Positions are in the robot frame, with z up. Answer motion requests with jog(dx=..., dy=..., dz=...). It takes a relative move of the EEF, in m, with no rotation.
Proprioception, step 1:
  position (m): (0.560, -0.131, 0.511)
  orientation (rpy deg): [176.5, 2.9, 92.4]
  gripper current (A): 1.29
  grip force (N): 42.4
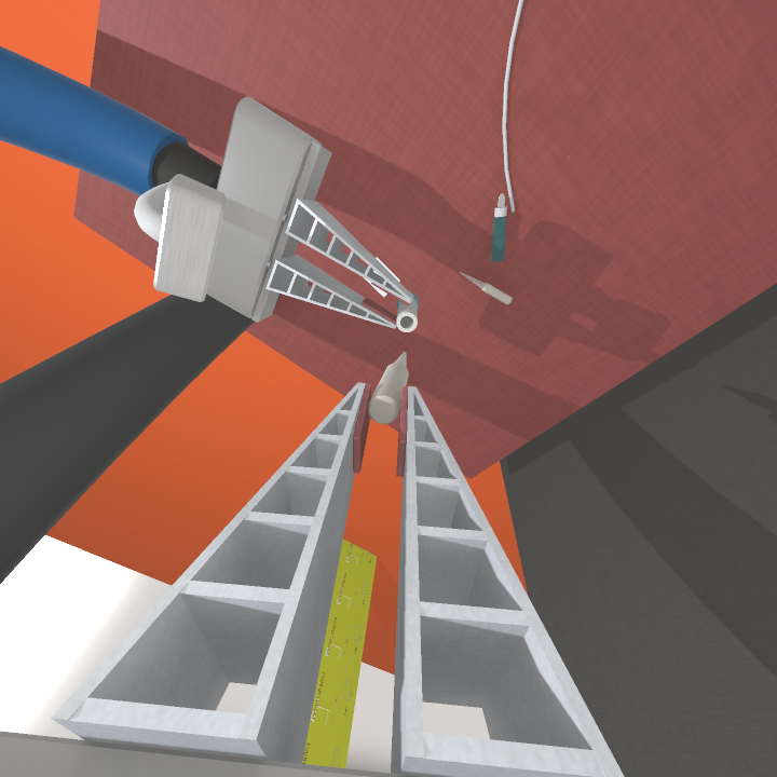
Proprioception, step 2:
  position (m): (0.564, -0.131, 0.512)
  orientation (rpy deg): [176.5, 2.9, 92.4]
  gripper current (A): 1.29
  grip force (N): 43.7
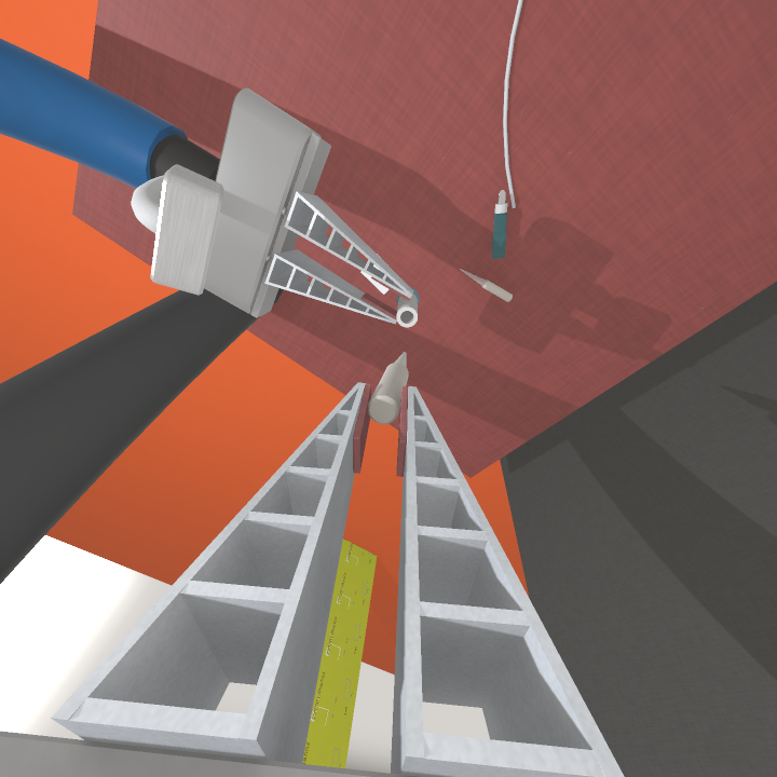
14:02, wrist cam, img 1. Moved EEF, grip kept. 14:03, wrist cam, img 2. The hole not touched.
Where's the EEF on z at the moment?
0.512
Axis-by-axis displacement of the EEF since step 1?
(0.004, 0.000, 0.001)
